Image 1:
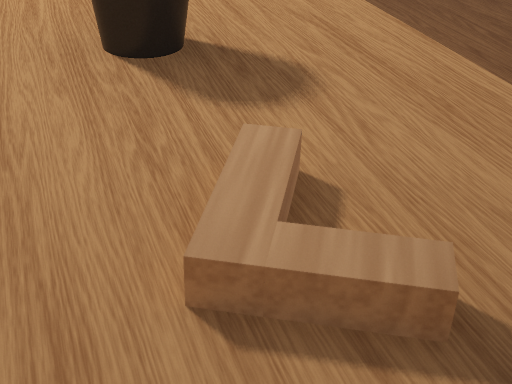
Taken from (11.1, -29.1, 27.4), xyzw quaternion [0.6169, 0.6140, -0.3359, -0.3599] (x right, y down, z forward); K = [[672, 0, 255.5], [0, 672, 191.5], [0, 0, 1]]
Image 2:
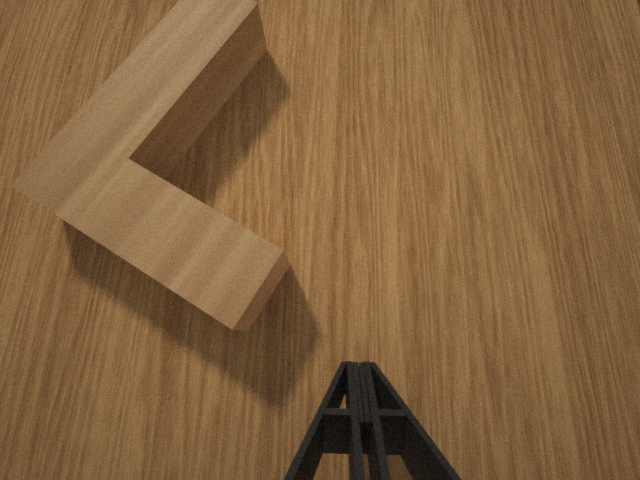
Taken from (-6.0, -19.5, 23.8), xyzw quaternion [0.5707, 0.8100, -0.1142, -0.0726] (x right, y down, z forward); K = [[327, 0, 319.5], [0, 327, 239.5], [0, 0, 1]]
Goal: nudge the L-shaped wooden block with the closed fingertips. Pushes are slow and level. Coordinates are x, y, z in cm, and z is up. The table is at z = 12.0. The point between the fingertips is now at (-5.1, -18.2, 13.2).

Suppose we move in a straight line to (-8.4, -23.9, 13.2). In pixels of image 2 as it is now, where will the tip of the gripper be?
(227, 218)

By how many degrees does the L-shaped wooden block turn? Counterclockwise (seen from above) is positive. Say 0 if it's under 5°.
0
